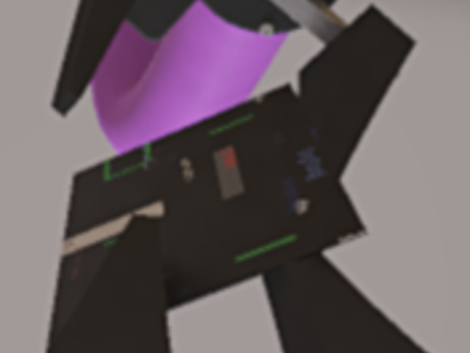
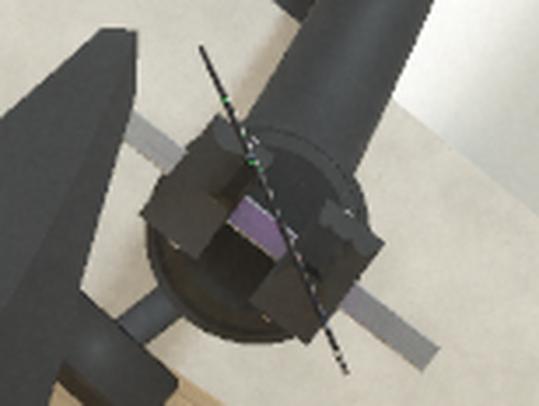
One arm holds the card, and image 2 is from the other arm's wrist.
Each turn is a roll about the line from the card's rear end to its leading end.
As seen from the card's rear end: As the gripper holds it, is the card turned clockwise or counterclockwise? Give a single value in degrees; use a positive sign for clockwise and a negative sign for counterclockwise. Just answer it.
-28.2
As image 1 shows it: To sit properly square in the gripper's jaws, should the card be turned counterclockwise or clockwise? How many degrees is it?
clockwise, 28.2°
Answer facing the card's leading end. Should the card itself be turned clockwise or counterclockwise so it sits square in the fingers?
counterclockwise
